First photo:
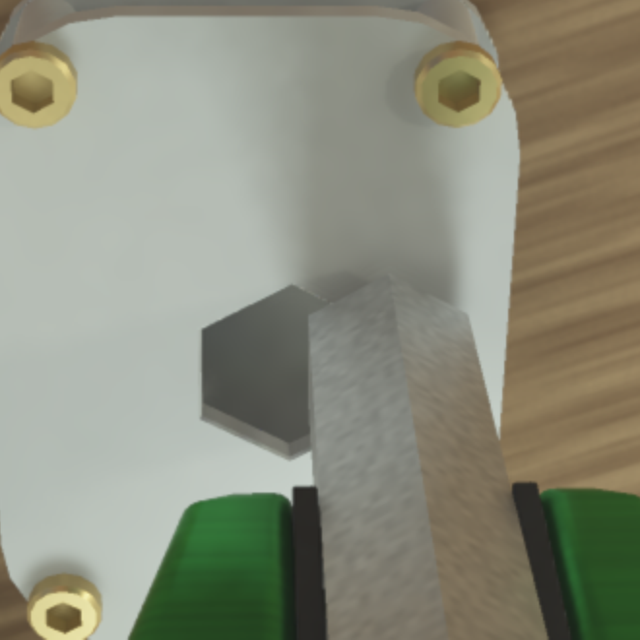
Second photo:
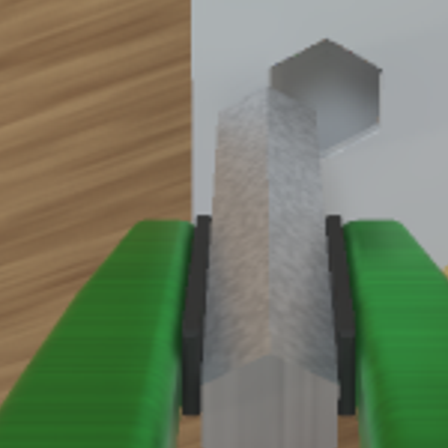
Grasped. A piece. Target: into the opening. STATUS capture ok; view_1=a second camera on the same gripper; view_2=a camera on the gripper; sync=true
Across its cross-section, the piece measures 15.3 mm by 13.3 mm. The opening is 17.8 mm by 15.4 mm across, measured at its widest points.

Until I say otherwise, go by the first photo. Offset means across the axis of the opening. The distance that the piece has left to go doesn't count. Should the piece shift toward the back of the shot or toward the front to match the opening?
Toward the back
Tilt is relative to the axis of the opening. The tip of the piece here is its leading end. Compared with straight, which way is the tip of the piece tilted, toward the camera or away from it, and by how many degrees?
Away from the camera, 5.4°
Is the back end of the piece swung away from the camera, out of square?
No
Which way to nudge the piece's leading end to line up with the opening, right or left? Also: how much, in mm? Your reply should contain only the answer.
left, 8 mm
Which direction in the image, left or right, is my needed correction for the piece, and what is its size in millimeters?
Left, 8 mm
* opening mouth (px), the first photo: (290, 374)
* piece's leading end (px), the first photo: (387, 356)
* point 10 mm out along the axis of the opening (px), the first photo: (293, 443)
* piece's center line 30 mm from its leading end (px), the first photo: (418, 565)
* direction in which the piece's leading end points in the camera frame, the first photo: [-0.02, -0.36, 0.93]
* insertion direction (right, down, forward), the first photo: [-0.02, -0.44, 0.90]
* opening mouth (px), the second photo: (325, 99)
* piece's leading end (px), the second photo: (267, 135)
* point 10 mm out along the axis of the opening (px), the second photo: (328, 130)
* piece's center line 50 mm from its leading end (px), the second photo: (269, 393)
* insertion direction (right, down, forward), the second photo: [0.00, -0.26, 0.97]
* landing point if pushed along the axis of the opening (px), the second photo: (267, 125)
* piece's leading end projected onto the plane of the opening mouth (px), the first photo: (384, 335)
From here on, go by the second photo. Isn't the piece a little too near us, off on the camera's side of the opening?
No
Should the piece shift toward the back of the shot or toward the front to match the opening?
Toward the front
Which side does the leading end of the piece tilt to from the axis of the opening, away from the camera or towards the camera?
towards
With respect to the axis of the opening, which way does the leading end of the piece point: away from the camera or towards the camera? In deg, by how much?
towards, 5.4°
